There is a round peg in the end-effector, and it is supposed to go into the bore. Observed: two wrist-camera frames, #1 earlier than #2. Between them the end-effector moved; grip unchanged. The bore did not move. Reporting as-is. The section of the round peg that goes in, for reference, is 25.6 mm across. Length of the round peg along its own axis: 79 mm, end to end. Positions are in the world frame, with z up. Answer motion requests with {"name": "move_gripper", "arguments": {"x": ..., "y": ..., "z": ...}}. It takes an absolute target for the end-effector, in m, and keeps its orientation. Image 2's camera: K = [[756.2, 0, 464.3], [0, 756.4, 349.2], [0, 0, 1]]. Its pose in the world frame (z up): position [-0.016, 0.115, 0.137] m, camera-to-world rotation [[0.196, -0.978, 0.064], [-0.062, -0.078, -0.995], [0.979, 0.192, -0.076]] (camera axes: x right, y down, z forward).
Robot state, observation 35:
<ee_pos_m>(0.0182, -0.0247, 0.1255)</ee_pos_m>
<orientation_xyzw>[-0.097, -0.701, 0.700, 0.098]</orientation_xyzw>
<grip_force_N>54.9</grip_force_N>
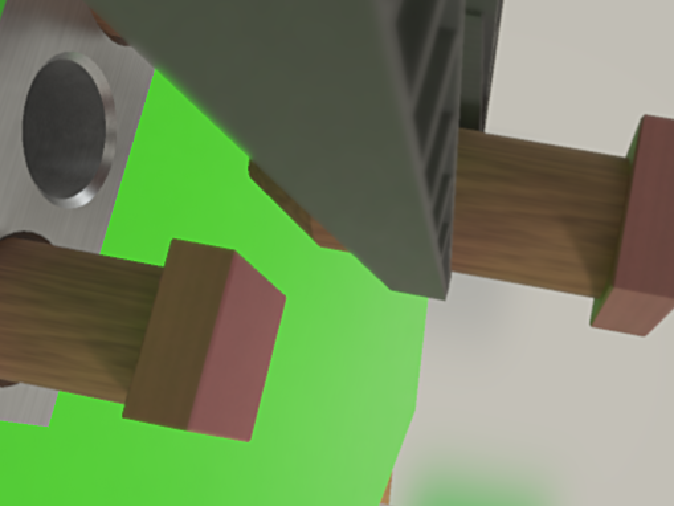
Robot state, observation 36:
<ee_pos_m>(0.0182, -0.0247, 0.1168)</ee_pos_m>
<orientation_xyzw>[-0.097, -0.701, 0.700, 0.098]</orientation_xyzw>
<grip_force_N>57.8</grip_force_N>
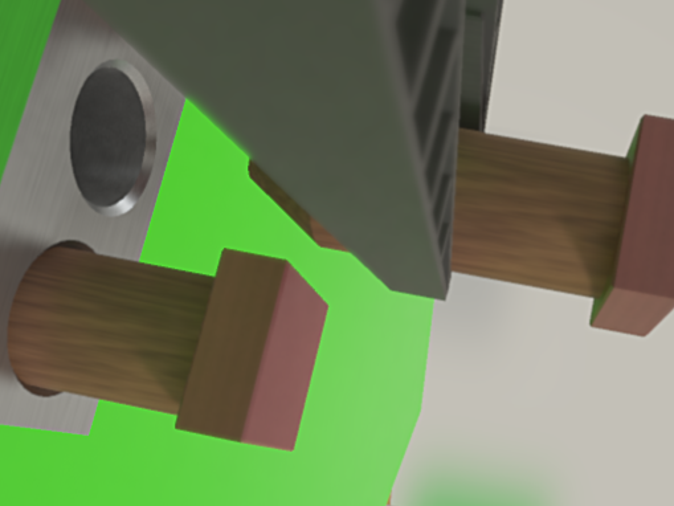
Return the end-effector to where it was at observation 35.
{"name": "move_gripper", "arguments": {"x": 0.0182, "y": -0.0247, "z": 0.1255}}
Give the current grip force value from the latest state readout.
57.8 N
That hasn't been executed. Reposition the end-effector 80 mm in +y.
{"name": "move_gripper", "arguments": {"x": 0.0182, "y": 0.0553, "z": 0.1168}}
